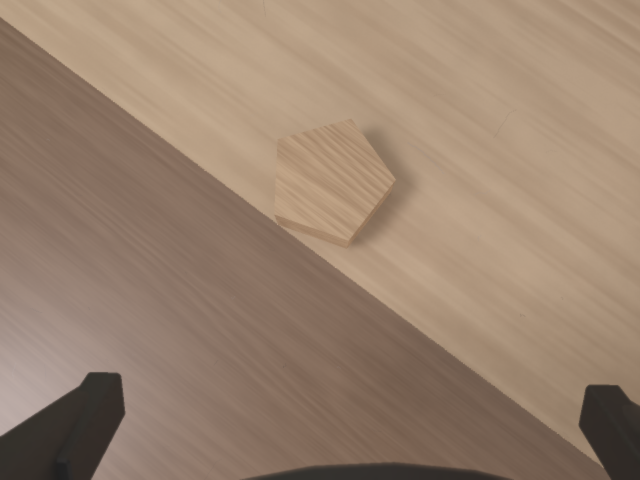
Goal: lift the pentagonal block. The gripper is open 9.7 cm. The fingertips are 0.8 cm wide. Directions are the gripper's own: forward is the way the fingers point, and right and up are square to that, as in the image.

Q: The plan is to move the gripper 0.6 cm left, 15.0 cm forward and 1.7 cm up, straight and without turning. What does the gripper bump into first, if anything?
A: The table
